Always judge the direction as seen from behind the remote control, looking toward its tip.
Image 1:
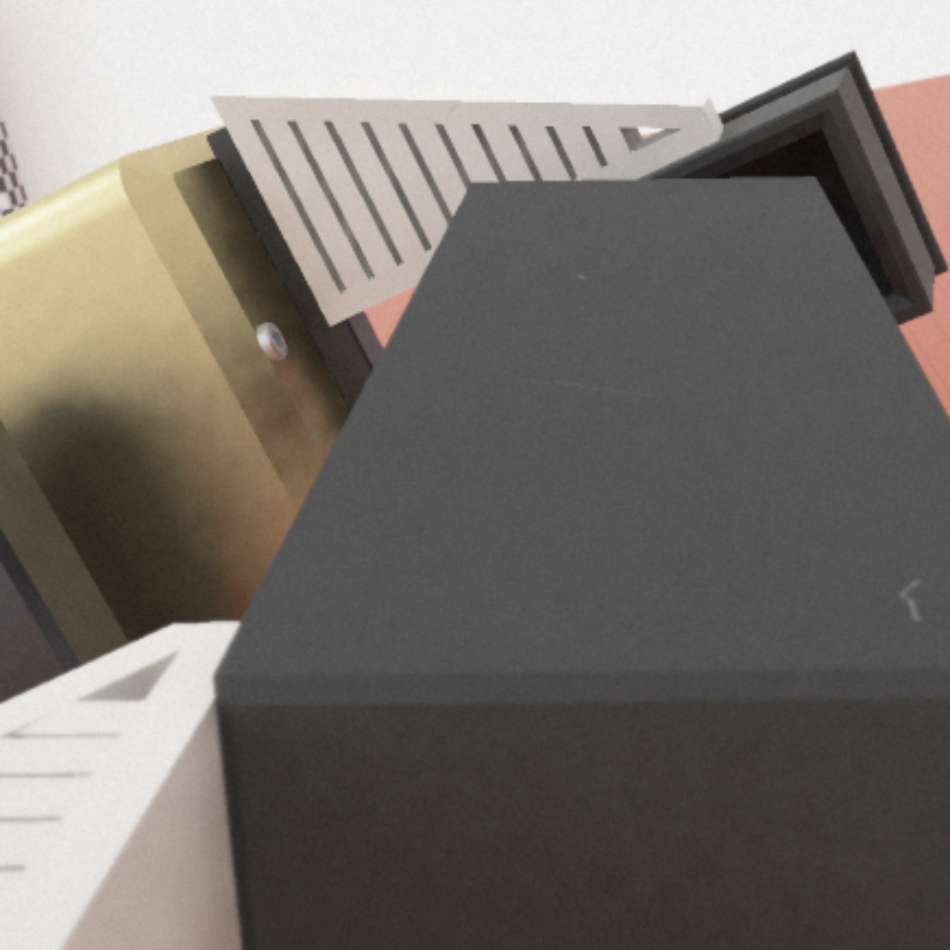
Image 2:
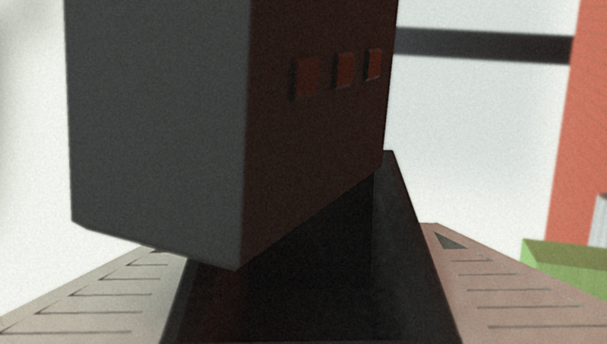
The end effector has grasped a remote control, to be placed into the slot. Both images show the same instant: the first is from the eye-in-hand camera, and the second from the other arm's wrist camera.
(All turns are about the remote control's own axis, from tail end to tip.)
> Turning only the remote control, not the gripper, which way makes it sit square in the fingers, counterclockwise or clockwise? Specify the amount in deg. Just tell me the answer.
0°
